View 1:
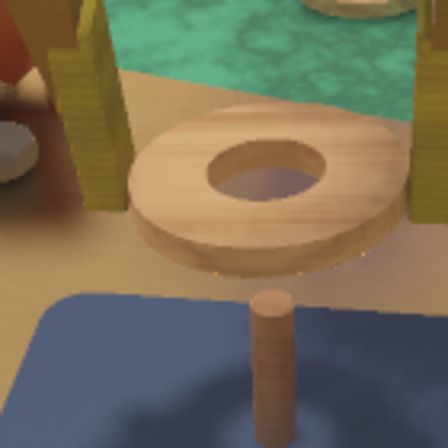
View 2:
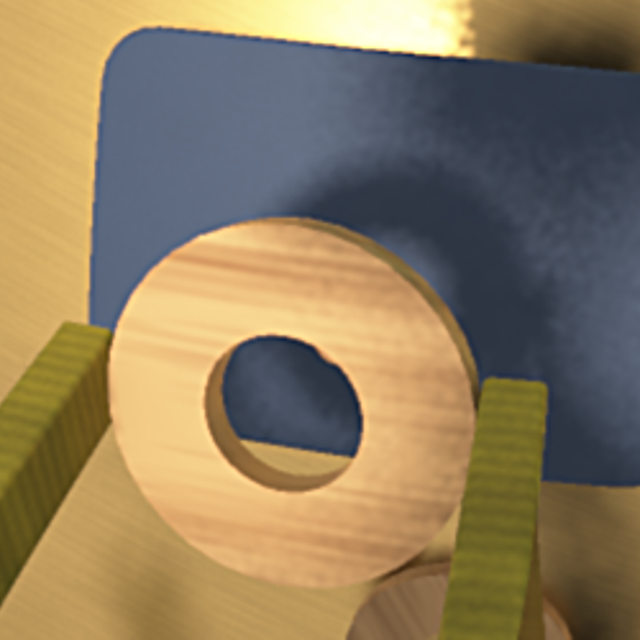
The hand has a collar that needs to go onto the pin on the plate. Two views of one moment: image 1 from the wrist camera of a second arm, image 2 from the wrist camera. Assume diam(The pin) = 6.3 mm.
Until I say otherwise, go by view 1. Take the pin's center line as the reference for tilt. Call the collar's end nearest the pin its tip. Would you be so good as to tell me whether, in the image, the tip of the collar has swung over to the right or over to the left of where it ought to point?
It has swung 2.8° over to the right.
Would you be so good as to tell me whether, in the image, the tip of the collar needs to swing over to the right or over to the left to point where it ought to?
It needs to swing 2.8° over to the left.
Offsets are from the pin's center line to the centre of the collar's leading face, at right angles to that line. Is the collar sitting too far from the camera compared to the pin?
No
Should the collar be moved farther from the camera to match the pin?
Yes
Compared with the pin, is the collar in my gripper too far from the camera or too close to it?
It's too close to the camera.
